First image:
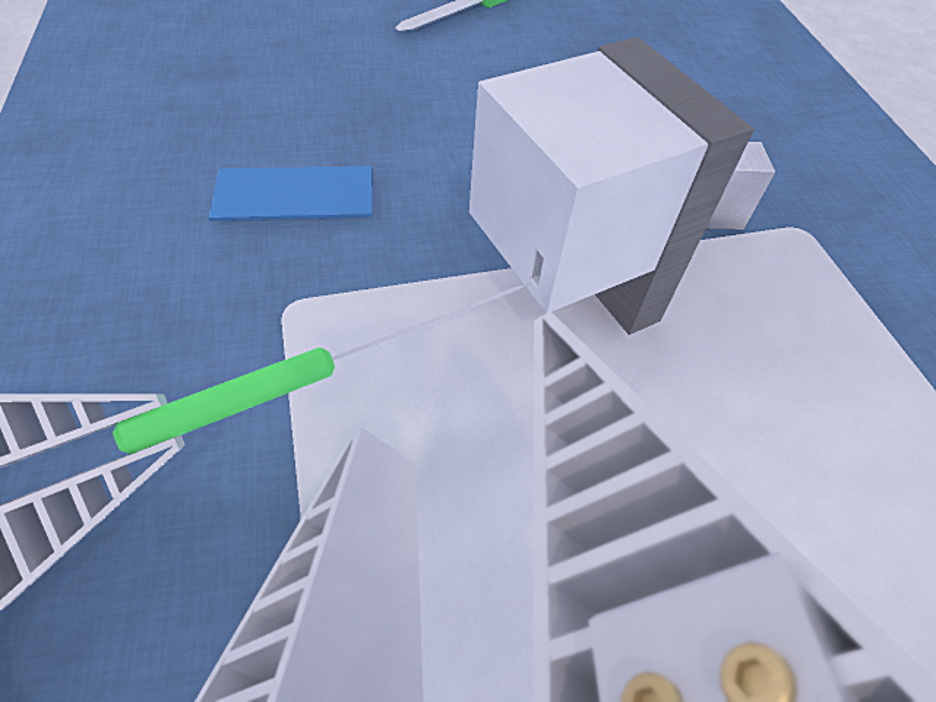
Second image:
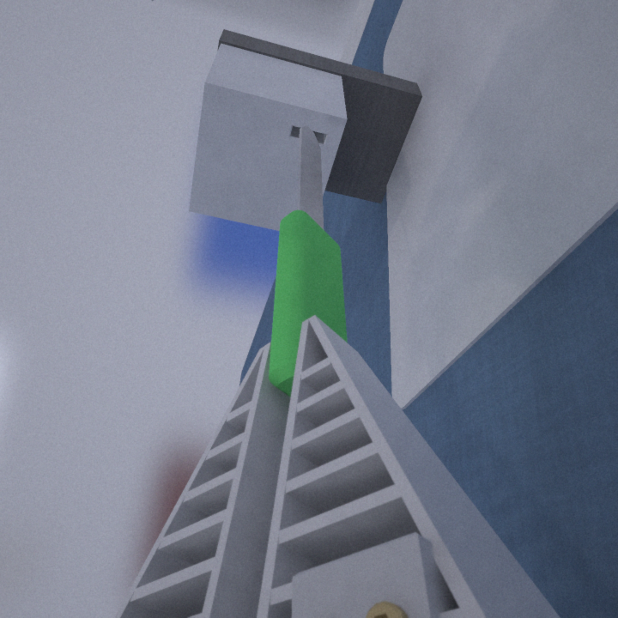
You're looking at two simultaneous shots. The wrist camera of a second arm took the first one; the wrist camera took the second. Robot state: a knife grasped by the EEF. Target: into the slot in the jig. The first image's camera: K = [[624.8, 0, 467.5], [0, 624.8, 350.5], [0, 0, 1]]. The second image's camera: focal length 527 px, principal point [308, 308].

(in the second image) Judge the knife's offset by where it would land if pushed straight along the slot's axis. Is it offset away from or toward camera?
Toward
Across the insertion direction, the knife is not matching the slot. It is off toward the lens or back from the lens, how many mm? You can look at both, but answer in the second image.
Toward the lens, 5.2 mm.
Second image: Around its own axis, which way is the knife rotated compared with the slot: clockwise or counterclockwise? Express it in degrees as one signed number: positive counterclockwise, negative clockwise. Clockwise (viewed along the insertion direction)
-35
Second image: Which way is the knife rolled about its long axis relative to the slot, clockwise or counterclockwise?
Clockwise
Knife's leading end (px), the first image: [529, 283]
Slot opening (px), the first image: [536, 268]
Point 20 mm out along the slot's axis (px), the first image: [486, 287]
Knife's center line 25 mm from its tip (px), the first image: [463, 308]
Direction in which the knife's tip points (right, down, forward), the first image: [0.88, -0.36, 0.32]
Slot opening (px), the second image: [308, 135]
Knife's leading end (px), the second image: [310, 129]
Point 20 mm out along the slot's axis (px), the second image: [308, 158]
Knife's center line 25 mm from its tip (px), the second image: [310, 159]
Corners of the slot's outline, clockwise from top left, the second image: [292, 126], [326, 134], [323, 144], [290, 136]
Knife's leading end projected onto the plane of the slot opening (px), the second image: [310, 123]
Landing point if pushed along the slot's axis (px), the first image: [544, 277]
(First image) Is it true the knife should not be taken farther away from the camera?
No
